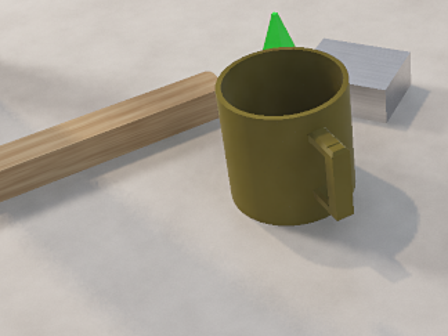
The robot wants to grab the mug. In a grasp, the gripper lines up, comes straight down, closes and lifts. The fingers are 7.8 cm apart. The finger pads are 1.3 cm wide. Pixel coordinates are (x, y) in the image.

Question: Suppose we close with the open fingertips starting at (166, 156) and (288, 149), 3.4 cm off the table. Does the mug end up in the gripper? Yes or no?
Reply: Yes
